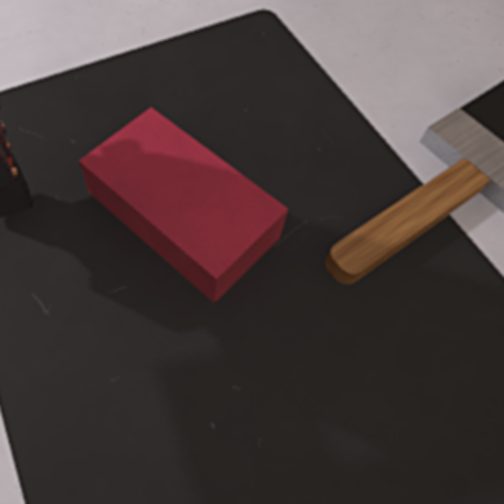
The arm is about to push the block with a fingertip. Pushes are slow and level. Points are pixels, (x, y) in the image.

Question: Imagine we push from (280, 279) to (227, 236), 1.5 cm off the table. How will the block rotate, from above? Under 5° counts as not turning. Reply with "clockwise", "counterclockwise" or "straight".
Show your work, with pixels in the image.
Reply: In the image, it goes mostly left.
The center of mass is at (181, 199).
The push's line passes through the center of mass.
Pushing left, through the center of mass, slides it with almost no turn.
Answer: straight
